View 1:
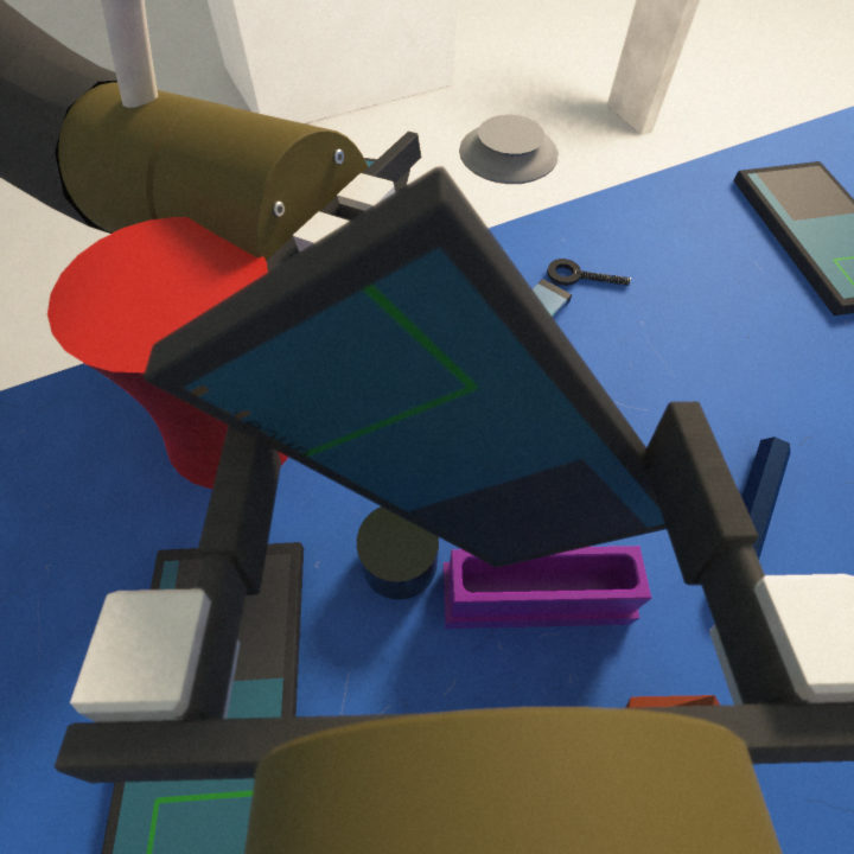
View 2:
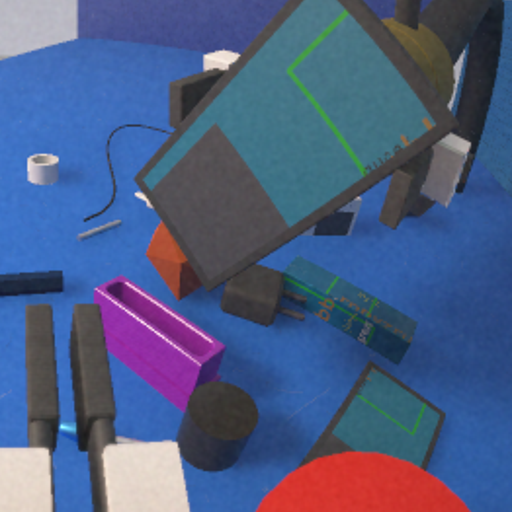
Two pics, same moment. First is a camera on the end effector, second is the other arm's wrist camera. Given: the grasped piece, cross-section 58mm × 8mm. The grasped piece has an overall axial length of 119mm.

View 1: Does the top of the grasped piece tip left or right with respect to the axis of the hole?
Left

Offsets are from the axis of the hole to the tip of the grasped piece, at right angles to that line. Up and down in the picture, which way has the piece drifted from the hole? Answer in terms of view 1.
Down

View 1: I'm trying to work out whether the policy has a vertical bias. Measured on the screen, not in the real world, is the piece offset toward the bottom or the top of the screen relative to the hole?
Bottom

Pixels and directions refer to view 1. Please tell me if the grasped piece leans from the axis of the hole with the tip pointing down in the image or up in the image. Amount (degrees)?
0°

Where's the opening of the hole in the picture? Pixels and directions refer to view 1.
(549, 573)

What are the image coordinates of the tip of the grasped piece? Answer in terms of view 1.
(582, 535)

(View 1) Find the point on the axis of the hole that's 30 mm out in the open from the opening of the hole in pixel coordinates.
(568, 543)

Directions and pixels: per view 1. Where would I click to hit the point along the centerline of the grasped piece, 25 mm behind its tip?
(546, 506)

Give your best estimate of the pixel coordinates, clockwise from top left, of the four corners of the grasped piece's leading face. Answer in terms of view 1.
(493, 544), (681, 498), (688, 523), (495, 566)

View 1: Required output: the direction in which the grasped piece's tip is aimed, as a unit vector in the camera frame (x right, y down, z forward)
[0.56, 0.43, 0.71]

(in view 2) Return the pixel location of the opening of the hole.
(158, 315)

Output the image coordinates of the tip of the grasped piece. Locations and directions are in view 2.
(175, 231)

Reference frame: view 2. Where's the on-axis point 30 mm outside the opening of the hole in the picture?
(167, 263)

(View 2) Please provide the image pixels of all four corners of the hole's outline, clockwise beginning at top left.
(104, 288), (121, 279), (216, 345), (200, 357)

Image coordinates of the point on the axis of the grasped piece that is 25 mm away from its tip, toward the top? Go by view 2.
(210, 201)

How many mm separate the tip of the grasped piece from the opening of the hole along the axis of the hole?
45.0 mm

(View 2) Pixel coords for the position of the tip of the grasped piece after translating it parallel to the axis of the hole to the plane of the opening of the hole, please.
(161, 312)

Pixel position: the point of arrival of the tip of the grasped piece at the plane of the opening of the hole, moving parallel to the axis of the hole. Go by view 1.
(551, 581)

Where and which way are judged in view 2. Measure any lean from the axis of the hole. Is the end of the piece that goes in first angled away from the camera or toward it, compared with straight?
away
